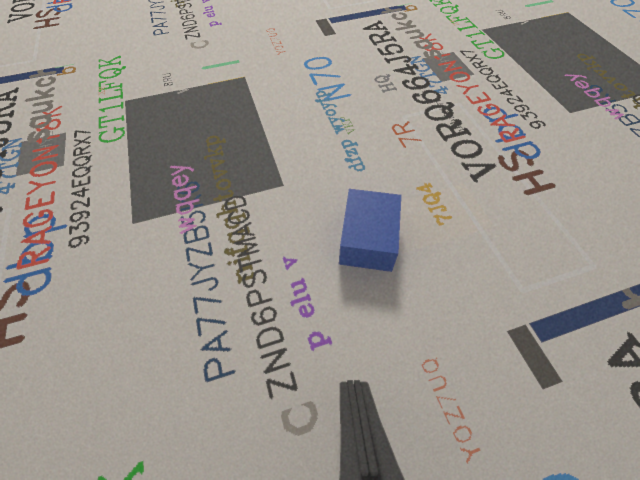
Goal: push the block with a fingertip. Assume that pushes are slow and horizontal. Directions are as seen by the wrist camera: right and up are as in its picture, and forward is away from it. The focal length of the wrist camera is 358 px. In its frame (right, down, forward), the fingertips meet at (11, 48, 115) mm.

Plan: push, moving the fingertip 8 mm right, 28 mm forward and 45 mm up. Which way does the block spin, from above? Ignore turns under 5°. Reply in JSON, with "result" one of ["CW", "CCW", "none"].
{"result": "none"}
